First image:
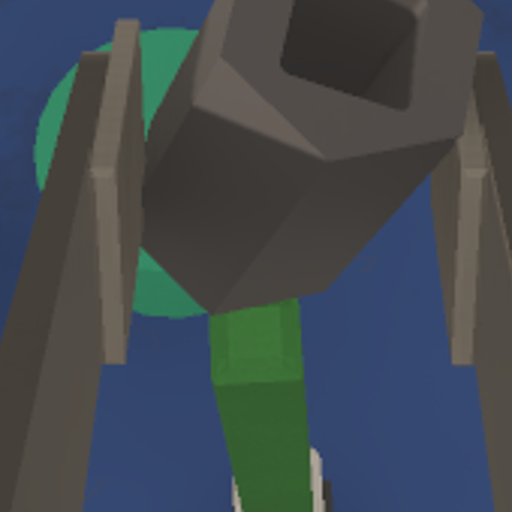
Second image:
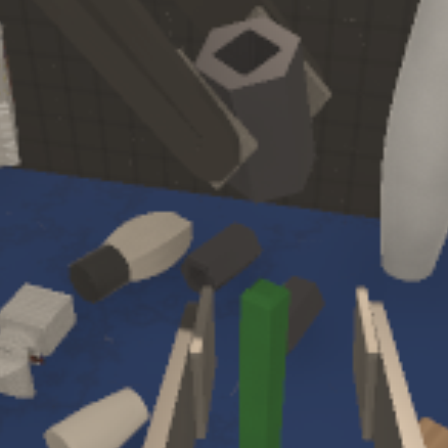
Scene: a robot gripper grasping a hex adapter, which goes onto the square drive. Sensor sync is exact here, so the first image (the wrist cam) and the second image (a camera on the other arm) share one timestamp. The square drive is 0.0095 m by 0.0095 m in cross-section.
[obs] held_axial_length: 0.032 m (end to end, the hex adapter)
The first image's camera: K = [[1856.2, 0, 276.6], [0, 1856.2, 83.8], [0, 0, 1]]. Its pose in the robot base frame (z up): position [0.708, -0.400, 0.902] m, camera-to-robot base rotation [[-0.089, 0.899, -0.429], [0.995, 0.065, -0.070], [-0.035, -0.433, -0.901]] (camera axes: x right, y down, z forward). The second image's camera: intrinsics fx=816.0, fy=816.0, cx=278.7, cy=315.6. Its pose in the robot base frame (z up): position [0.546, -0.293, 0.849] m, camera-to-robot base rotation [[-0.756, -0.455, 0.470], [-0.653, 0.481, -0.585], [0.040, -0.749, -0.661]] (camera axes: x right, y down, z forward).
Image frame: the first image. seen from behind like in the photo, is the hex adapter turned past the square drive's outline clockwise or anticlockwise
clockwise
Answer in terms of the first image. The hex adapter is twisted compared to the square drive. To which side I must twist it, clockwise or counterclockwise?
Counterclockwise
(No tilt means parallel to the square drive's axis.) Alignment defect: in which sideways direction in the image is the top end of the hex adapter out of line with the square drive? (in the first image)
Right
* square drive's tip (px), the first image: (254, 332)
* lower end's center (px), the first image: (236, 206)
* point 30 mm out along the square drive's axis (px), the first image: (238, 227)
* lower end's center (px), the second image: (270, 168)
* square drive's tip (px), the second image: (265, 288)
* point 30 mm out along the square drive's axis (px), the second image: (269, 186)
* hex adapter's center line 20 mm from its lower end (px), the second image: (256, 101)
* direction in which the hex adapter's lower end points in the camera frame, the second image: [0.13, 0.54, 0.84]
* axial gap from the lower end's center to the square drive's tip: 34.6 mm
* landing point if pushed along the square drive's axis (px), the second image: (265, 288)
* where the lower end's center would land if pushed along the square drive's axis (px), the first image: (254, 332)
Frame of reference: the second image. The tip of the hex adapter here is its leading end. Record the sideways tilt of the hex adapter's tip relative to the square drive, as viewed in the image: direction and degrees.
Right, 9.3°
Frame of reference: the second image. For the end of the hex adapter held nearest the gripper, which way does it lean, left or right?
left
